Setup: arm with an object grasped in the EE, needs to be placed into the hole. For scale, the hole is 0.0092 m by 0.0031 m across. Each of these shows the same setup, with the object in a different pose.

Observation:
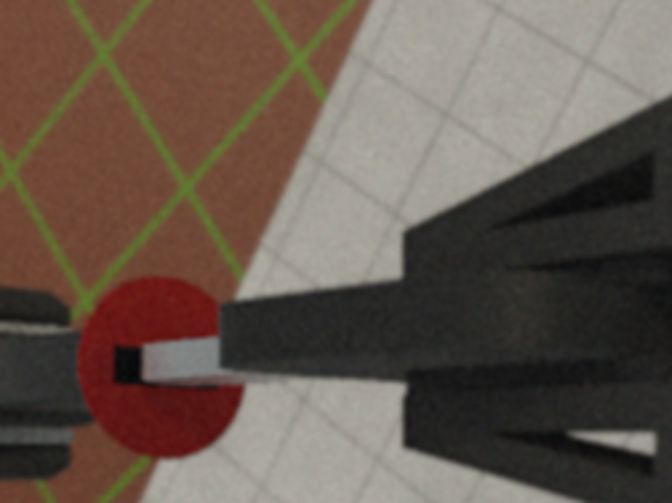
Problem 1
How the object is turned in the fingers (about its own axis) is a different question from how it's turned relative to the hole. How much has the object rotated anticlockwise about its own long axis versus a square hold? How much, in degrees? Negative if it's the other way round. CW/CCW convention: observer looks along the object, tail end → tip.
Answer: 0.0

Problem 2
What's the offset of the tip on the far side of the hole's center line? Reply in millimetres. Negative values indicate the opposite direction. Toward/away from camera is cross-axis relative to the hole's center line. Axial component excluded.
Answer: 0

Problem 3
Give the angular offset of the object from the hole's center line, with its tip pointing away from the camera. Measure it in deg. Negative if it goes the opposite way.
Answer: 0.0

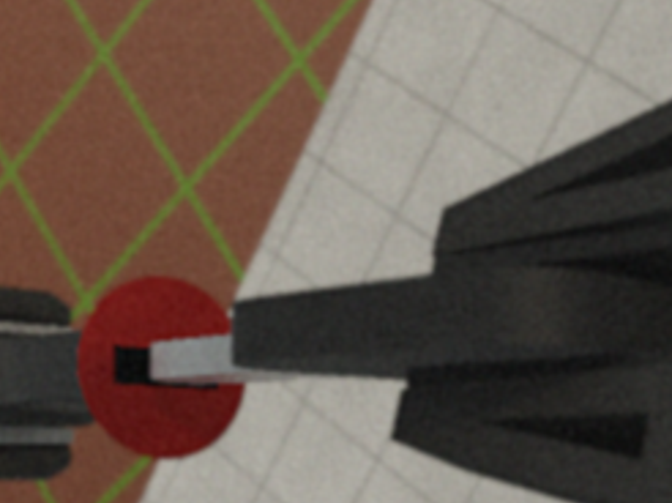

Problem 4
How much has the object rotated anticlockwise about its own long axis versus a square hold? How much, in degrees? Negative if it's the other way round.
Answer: 16.9

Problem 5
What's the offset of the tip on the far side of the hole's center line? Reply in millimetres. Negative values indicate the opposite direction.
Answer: 0

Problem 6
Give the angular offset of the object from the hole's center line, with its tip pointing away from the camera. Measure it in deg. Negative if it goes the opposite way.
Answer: -0.4

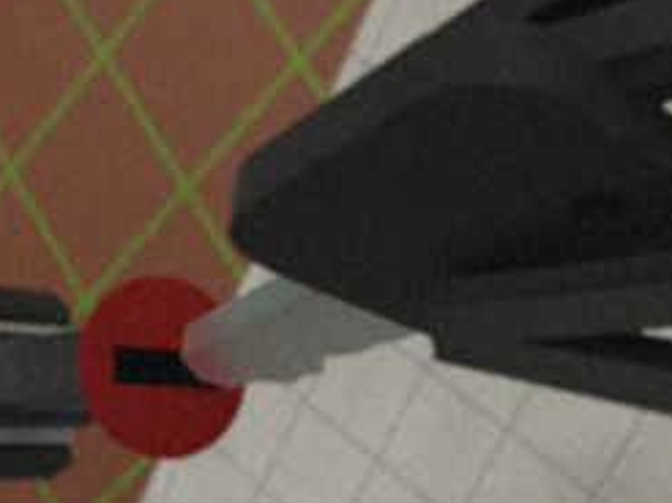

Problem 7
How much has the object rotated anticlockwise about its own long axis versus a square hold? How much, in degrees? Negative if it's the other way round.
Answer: -26.5

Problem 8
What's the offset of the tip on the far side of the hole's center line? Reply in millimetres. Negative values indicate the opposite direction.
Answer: 2

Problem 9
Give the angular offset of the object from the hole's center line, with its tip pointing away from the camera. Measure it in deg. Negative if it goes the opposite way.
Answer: 3.5

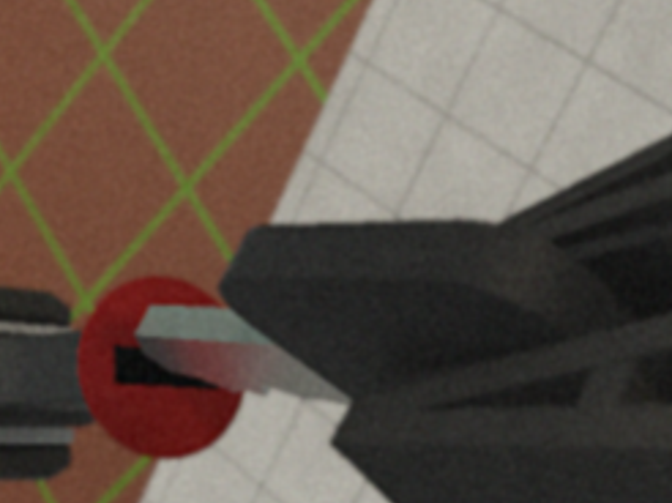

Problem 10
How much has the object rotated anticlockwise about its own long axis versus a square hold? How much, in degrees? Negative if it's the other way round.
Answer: 13.2

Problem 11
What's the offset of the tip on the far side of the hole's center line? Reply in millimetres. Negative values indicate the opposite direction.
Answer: 0

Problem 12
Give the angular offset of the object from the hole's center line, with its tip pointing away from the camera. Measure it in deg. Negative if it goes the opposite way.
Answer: 1.1

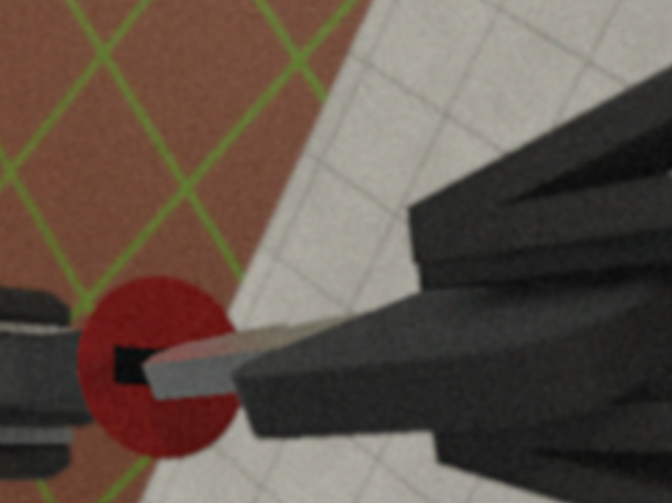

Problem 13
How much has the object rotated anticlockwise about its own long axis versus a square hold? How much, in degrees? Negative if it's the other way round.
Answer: 13.3

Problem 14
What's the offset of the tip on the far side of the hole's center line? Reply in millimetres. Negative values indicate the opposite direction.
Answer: -2

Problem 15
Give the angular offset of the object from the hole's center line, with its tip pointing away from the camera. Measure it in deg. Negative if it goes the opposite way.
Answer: -0.3

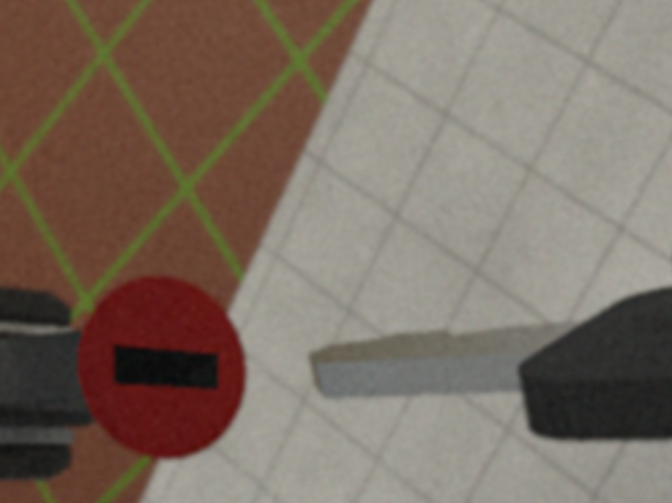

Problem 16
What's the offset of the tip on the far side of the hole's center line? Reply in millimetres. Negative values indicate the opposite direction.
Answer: 4

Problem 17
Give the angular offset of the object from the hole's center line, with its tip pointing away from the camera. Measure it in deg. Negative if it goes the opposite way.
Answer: -13.1

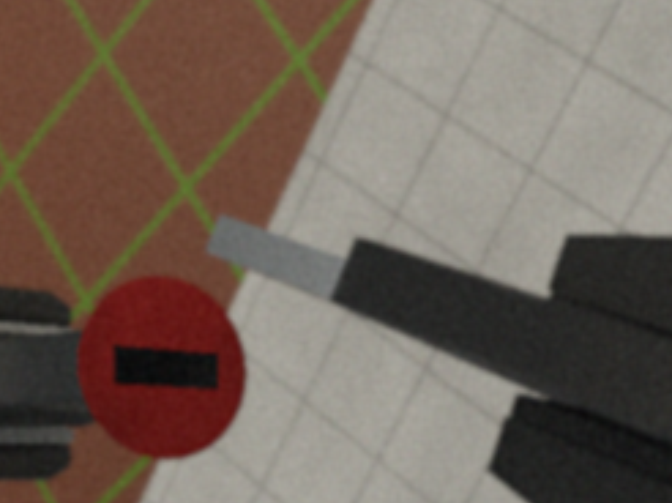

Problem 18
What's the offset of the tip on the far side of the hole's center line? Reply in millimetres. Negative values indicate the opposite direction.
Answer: -1

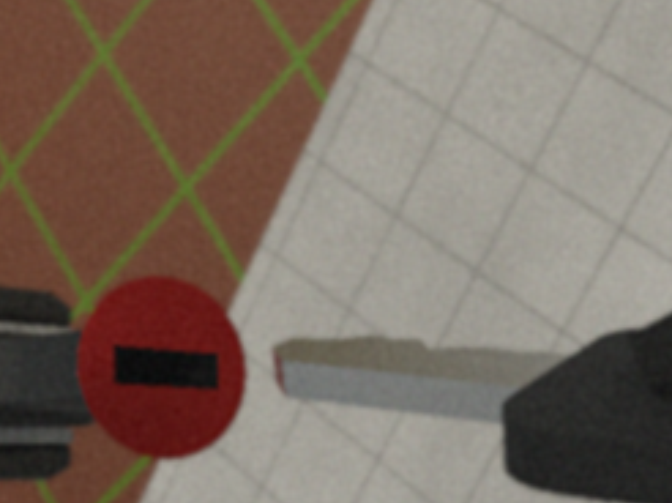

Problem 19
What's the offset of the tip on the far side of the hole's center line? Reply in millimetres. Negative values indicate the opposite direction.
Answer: 0

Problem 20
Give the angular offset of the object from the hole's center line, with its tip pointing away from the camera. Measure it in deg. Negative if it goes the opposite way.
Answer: -16.9
